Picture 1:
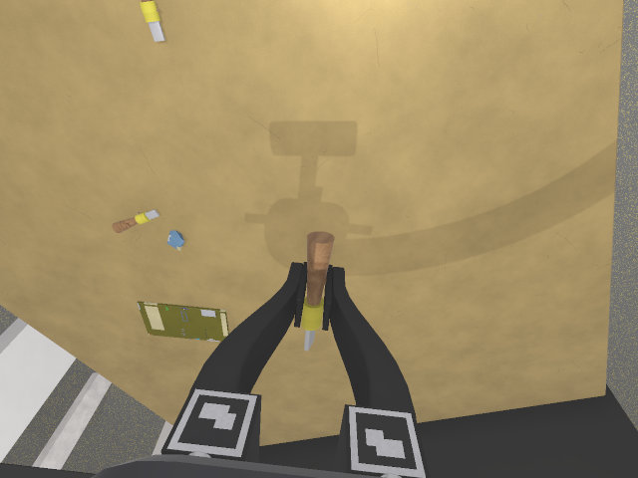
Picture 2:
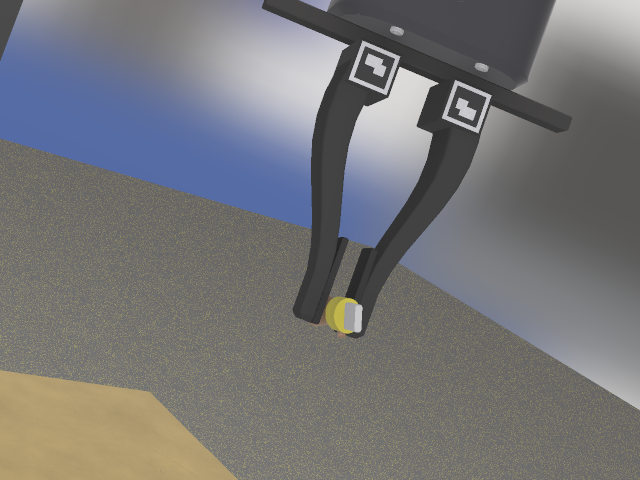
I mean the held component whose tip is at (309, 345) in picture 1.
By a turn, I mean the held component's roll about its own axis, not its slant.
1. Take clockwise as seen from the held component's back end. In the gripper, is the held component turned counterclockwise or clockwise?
Clockwise

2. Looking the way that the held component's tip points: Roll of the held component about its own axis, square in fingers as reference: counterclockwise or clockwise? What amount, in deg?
Clockwise, 17 degrees
